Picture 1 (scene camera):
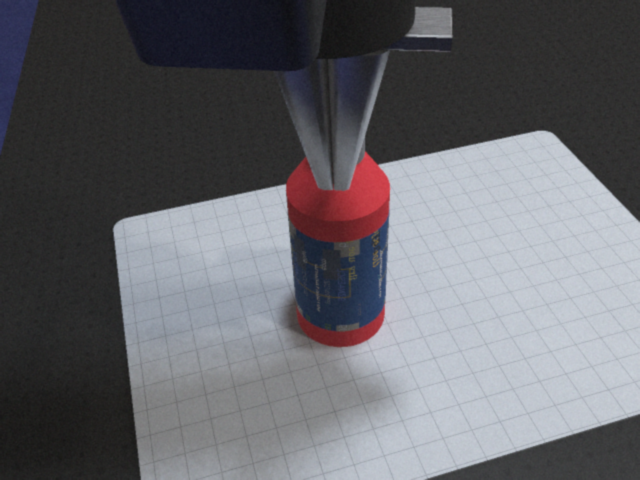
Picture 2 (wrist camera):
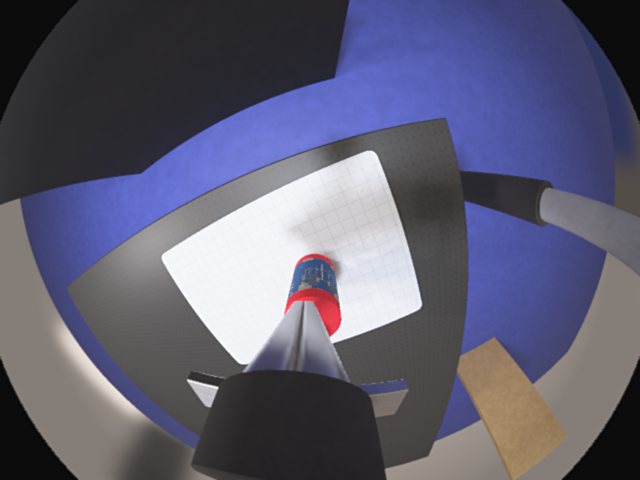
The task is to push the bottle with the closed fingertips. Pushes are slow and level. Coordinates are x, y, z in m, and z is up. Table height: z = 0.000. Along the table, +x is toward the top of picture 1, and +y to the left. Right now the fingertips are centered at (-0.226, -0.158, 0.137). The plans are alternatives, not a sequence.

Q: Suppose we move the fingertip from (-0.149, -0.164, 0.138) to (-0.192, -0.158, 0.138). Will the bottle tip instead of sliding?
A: Yes

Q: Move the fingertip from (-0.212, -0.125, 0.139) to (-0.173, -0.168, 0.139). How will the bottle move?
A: It starts to tip over.

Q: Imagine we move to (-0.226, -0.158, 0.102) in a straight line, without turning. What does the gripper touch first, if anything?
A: Nothing

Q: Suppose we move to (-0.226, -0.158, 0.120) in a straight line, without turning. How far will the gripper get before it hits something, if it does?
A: All the way

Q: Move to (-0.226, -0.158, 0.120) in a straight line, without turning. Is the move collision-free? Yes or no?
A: Yes
